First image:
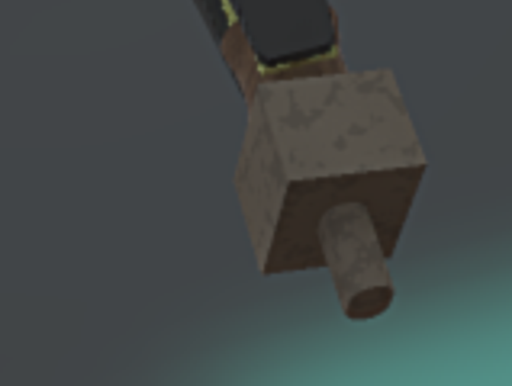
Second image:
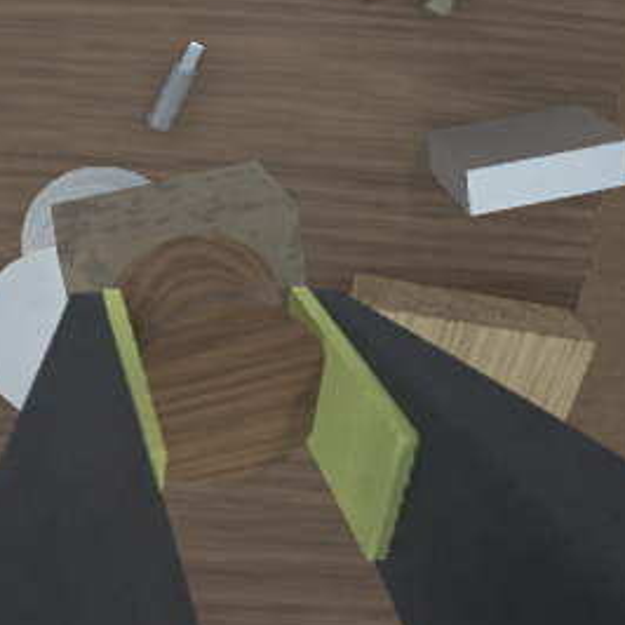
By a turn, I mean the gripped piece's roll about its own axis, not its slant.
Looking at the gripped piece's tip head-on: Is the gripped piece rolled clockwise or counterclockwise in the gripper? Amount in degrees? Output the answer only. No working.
13° clockwise

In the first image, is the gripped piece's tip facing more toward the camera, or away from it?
Toward

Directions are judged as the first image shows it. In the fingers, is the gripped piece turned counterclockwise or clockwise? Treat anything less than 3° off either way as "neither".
Clockwise

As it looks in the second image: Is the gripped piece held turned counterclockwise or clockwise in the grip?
Counterclockwise
